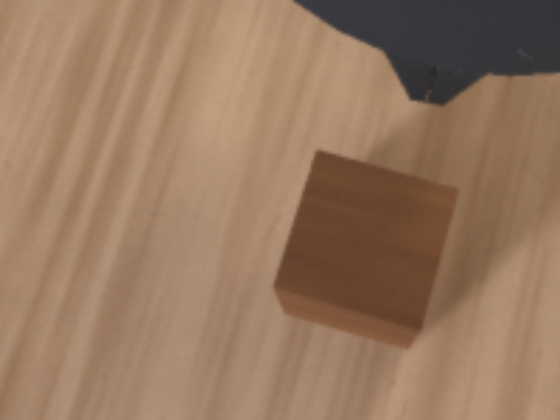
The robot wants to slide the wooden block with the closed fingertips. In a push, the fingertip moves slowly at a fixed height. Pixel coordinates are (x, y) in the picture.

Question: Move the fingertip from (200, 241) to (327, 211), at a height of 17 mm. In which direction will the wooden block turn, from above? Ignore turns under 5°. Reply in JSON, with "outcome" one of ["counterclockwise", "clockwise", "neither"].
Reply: {"outcome": "clockwise"}
